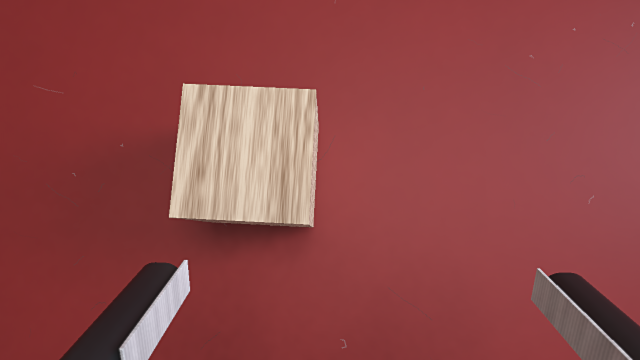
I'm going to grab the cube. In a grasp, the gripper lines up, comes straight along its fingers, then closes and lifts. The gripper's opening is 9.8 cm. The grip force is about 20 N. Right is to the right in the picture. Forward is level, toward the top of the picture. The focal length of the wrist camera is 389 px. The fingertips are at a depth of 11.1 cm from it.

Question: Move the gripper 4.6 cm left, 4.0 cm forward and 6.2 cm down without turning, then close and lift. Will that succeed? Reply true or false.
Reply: true
